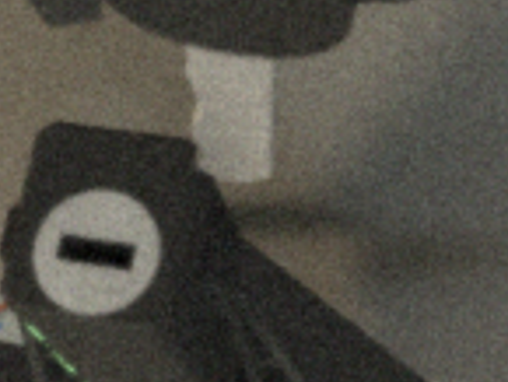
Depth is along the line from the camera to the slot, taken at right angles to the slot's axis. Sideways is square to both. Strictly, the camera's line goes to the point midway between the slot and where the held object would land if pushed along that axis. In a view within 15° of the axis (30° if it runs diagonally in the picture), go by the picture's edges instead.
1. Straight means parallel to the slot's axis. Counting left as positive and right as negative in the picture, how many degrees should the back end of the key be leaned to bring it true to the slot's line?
7.0°
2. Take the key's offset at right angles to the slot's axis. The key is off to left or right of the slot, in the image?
Right
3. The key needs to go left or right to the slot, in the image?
Left
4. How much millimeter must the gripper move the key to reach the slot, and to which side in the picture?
17 mm to the left
